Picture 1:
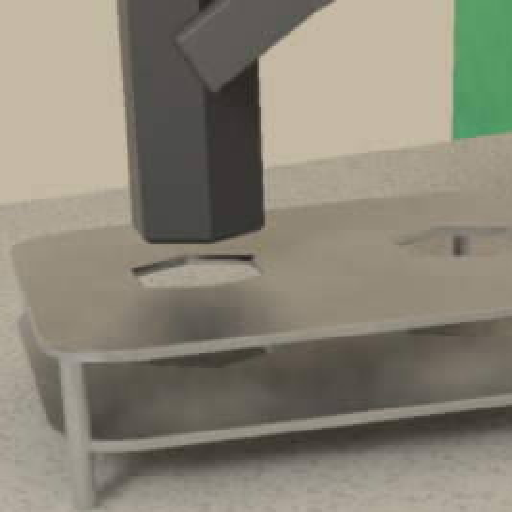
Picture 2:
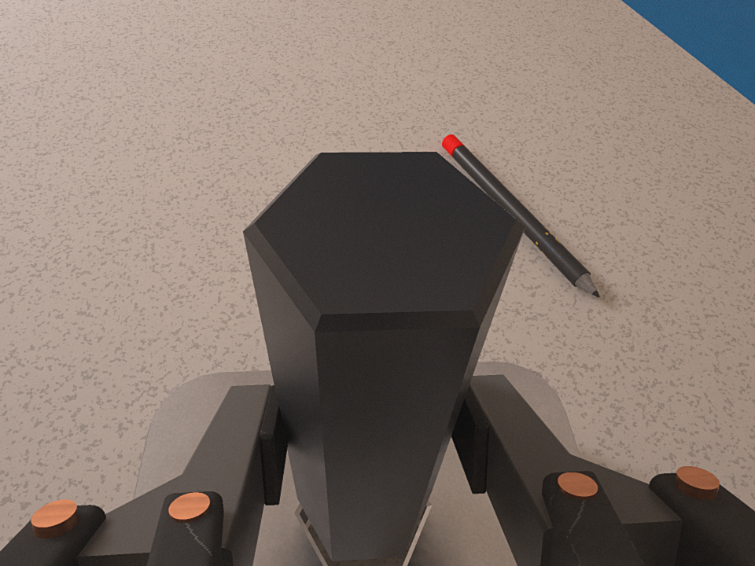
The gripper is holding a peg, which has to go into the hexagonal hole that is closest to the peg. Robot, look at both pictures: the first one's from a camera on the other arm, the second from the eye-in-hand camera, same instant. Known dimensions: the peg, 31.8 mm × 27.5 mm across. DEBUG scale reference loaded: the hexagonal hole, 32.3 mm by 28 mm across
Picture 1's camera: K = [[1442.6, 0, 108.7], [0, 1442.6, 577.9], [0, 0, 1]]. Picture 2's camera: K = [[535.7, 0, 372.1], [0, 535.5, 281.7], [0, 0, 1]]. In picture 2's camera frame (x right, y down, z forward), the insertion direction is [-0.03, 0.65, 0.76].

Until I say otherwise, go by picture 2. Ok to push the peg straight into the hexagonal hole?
Yes. It's lined up and straight, so push it straight in.
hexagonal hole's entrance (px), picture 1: (199, 270)
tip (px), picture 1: (197, 231)
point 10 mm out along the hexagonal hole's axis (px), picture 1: (197, 226)
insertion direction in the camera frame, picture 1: [0.08, 0.90, 0.43]
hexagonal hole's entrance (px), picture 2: (363, 509)
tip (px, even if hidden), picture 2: (364, 497)
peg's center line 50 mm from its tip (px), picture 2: (373, 395)
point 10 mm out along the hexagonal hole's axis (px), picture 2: (364, 495)
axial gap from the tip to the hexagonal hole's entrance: 9.0 mm
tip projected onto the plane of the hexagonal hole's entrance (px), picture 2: (364, 509)
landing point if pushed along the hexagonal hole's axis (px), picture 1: (199, 270)
